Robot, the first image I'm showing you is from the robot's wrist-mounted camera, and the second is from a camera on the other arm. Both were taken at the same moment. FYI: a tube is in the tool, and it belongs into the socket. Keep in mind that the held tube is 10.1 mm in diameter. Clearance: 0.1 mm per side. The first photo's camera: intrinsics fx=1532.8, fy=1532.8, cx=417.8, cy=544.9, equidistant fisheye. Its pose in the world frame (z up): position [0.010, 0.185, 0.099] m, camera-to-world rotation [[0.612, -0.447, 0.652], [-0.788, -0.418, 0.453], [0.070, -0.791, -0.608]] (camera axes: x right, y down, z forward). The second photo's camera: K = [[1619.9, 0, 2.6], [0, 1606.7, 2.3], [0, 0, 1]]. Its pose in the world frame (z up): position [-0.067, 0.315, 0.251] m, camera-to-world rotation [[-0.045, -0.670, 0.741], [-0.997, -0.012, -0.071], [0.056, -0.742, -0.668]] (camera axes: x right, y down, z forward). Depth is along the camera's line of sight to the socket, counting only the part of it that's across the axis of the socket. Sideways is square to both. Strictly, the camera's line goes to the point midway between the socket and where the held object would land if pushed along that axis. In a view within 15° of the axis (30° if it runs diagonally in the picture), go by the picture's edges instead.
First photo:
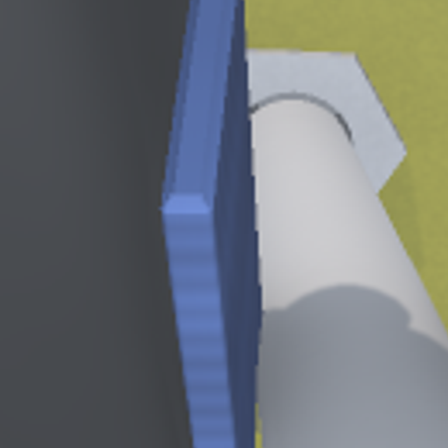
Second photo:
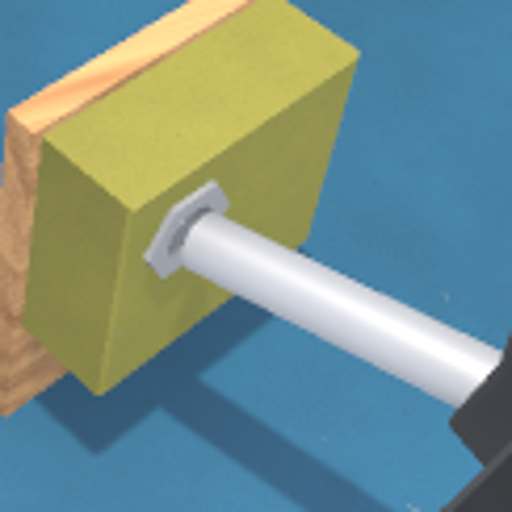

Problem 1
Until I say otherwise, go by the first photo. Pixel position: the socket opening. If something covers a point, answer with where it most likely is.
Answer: [292, 148]

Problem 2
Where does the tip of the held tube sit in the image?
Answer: [291, 158]

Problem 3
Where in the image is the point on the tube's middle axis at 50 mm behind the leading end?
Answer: [345, 342]

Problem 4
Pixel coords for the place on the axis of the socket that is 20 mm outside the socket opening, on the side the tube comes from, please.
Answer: [280, 251]

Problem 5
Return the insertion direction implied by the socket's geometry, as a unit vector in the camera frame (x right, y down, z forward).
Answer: [-0.03, -0.61, 0.79]

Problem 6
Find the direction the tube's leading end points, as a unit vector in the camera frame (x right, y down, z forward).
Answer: [-0.14, -0.43, 0.89]

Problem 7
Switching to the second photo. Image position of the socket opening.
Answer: [190, 232]

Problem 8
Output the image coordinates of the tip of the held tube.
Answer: [201, 240]

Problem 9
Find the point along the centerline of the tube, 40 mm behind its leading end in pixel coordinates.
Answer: [419, 349]

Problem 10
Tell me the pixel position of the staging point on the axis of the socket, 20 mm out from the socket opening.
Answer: [282, 308]

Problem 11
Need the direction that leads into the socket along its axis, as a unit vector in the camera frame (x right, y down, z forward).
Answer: [-0.67, -0.53, 0.53]

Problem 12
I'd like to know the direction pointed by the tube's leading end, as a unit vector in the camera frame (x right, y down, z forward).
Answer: [-0.73, -0.32, 0.60]

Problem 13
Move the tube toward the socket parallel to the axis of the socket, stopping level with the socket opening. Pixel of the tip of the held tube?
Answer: [190, 231]

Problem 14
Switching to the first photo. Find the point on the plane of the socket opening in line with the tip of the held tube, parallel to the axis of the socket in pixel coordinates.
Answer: [292, 147]

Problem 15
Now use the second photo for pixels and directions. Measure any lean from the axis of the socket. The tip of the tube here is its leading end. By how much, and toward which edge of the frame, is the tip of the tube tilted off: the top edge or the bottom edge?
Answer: 12° toward the bottom edge

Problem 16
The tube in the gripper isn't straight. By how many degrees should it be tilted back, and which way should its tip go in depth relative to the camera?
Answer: 7°, tip toward the camera

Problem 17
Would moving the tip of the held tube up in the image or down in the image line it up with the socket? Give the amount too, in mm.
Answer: 0.0 mm
